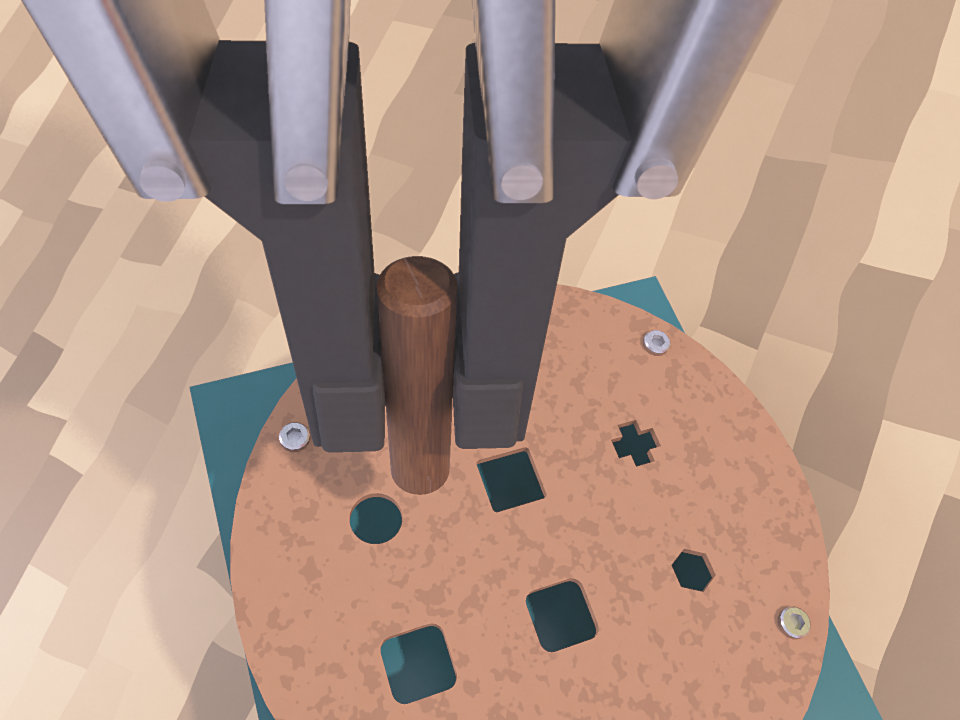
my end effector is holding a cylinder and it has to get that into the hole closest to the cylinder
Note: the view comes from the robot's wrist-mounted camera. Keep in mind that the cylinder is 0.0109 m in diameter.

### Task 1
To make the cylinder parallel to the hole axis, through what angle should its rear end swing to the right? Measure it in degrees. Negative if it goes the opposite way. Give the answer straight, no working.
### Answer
3
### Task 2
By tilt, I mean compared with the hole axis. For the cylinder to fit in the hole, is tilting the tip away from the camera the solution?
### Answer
Yes
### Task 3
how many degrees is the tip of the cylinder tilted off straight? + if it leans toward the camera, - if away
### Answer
+7°
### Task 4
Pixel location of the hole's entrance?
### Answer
(376,518)
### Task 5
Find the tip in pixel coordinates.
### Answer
(420,471)
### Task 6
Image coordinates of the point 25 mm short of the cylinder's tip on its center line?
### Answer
(419,397)
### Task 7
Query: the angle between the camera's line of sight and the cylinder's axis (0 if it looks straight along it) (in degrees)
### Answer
28
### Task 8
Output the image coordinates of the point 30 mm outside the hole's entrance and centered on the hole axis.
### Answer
(376,466)
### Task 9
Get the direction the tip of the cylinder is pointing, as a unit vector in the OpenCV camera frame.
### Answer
[-0.05, 0.58, 0.81]
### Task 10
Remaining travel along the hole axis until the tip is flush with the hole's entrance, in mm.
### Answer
29 mm
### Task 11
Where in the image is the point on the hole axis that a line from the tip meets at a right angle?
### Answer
(376,468)
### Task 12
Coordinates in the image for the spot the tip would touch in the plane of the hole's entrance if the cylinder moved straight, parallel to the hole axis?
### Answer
(414,520)
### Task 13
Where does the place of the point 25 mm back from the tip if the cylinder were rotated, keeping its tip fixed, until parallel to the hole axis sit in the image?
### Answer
(427,413)
